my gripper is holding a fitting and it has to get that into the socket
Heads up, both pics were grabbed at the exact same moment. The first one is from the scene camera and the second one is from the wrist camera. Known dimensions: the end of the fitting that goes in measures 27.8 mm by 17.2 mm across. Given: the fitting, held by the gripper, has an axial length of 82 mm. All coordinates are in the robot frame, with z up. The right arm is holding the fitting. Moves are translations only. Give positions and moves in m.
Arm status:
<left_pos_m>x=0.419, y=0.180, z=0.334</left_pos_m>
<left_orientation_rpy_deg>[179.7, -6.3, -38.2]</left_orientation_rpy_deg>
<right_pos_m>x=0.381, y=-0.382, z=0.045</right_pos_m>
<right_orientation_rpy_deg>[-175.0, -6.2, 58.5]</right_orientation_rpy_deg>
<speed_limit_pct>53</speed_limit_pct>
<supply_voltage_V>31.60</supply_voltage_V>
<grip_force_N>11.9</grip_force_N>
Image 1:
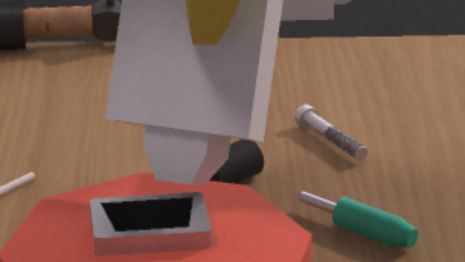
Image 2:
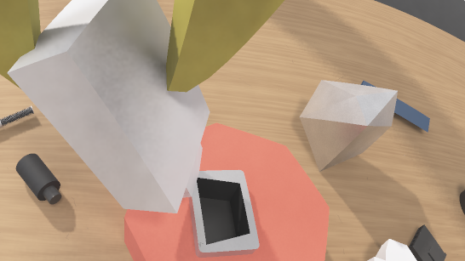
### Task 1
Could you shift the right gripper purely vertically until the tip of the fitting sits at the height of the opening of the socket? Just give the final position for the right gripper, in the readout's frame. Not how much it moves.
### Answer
x=0.381, y=-0.382, z=0.042

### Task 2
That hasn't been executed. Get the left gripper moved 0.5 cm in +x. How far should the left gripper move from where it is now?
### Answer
x=0.005, y=0.000, z=0.000
